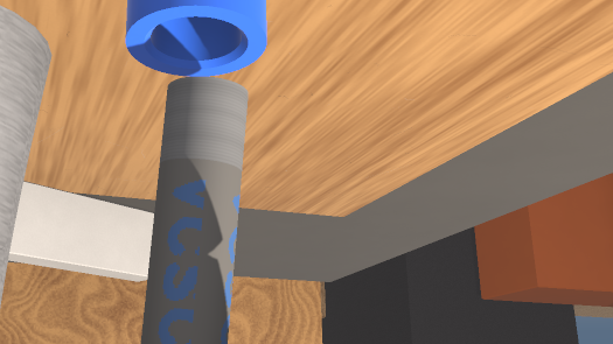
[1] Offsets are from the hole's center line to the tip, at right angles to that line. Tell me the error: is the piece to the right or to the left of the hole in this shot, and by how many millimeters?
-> To the right, 2 millimeters
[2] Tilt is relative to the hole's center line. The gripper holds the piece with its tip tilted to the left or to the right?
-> The tip is tilted to the right.
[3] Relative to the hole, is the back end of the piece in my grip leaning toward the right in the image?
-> No
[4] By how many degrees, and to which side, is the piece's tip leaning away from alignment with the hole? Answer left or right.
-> 5 degrees, right
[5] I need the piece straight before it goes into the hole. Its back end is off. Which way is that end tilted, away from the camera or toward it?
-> Away from the camera.
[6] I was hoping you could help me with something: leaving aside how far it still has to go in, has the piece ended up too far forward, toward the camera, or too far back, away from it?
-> back
